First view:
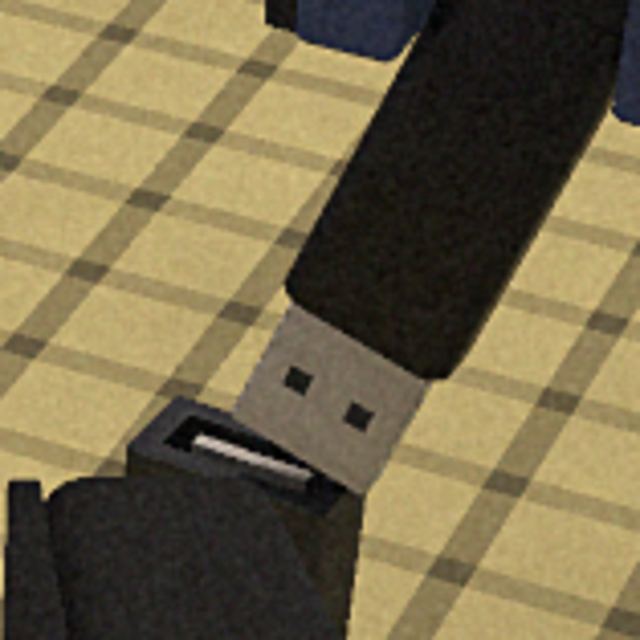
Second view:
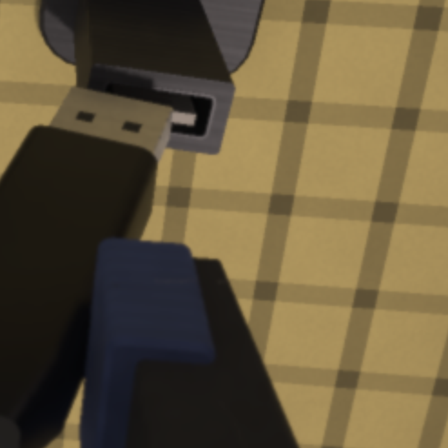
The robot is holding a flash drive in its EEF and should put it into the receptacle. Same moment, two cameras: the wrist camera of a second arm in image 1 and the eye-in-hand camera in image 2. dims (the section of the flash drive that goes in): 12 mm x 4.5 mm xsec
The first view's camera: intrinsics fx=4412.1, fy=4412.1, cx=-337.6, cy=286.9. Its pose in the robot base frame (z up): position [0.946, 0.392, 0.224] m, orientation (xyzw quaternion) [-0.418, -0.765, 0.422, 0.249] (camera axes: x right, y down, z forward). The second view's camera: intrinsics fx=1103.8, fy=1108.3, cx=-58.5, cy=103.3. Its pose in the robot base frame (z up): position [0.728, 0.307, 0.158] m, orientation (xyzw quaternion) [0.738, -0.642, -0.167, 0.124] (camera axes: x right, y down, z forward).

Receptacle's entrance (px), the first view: (248, 454)
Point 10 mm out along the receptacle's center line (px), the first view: (261, 344)
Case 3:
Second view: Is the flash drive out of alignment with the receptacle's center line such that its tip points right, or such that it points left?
Right
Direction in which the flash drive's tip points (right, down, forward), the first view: [-0.37, 0.80, 0.47]
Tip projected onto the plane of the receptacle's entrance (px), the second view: (119, 104)
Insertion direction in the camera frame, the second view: [0.09, -0.40, 0.91]
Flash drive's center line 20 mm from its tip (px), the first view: (421, 236)
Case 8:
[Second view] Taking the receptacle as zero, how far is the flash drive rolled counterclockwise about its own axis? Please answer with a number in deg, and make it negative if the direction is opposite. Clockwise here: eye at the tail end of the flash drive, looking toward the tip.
5
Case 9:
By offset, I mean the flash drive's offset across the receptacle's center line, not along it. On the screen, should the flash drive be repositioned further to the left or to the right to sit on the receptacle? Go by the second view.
It should be repositioned further to the right.
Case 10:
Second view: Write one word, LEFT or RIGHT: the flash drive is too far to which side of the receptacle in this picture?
LEFT
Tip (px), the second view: (120, 112)
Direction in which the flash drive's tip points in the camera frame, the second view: [0.39, -0.51, 0.77]
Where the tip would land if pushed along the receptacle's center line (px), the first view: (300, 472)
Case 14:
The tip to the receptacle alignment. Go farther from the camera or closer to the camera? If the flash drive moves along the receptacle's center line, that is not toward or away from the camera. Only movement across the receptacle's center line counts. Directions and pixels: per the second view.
Farther
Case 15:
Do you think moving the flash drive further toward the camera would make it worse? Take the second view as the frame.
Yes
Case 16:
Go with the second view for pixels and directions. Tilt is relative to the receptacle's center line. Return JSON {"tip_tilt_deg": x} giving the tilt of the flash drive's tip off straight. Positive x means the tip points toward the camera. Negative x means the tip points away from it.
{"tip_tilt_deg": 5}
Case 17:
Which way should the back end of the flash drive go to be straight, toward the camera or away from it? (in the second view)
Toward the camera, by 5°.
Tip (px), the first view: (303, 448)
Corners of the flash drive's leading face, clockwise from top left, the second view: (71, 85), (173, 106), (169, 139), (69, 117)
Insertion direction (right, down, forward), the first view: [-0.03, 0.85, 0.52]
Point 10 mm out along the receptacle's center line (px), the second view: (164, 147)
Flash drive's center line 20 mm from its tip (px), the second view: (68, 213)
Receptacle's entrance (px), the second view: (156, 110)
